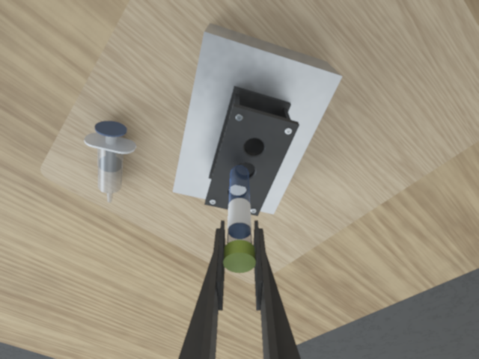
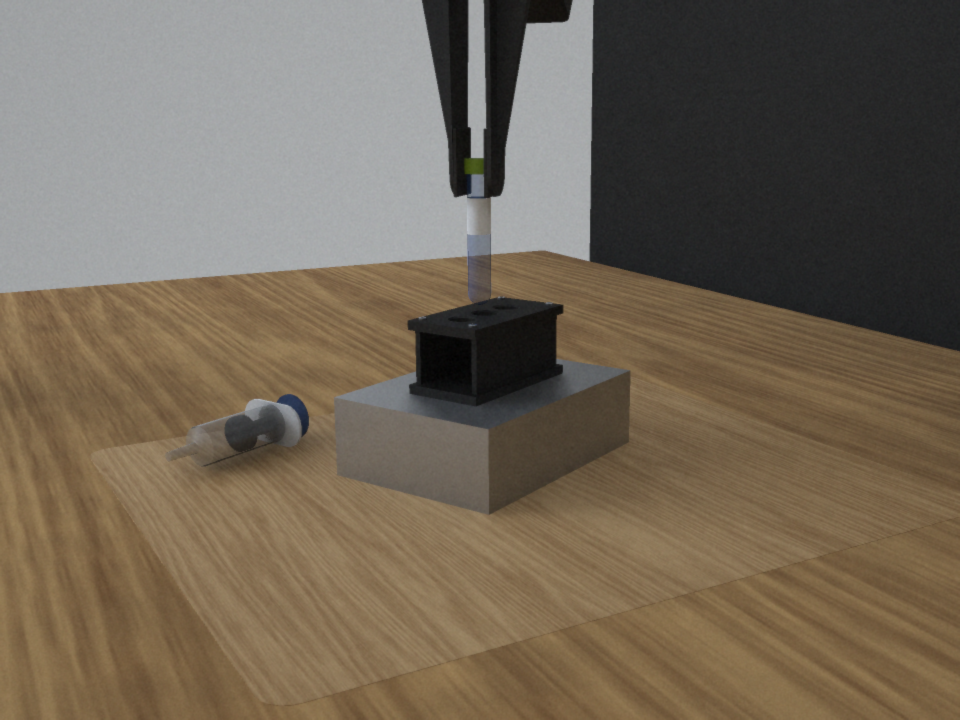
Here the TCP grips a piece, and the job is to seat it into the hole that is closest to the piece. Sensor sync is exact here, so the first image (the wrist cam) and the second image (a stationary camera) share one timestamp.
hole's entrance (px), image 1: x=245, y=171
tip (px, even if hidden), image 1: x=239, y=169
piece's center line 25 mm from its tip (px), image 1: x=239, y=192
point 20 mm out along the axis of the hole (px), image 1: x=246, y=189
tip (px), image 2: x=479, y=304
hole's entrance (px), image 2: x=484, y=312
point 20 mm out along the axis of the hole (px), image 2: x=484, y=275
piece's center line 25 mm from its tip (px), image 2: x=479, y=257
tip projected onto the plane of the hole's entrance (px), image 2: x=479, y=311
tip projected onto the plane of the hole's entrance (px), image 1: x=239, y=166
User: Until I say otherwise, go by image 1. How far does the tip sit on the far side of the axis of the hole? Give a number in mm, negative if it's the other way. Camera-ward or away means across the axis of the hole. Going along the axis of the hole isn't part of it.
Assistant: -4.2
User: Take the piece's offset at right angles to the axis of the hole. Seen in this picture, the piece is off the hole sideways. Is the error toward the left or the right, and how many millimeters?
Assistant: Toward the left, 4.2 mm
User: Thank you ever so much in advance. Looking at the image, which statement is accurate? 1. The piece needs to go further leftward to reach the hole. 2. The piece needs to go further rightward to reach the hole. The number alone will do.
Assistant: 2
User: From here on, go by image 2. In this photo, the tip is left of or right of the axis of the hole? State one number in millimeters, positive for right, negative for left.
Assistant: -2.6
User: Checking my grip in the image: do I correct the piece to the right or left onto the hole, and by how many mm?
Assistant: Right, 2.6 mm
